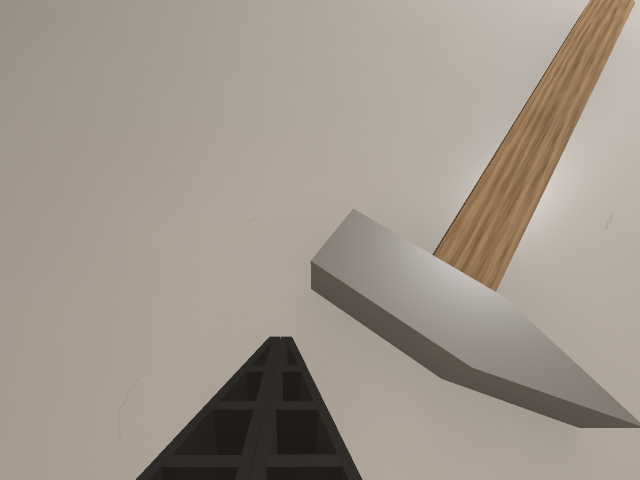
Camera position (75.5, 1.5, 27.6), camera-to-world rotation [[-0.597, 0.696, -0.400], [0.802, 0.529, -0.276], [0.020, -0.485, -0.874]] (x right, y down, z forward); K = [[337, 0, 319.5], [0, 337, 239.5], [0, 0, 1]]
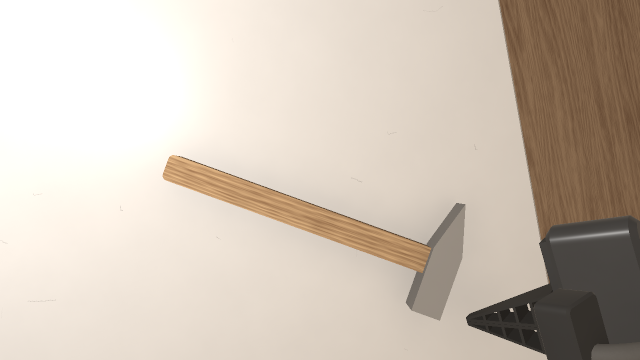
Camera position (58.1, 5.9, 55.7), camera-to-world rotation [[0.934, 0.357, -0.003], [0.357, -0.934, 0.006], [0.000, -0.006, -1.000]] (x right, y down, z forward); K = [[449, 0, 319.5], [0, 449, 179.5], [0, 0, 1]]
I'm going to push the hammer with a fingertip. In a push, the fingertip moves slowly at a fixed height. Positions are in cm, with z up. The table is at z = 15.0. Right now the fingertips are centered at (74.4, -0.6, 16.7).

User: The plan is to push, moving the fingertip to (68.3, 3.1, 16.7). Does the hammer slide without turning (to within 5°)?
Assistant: Yes.
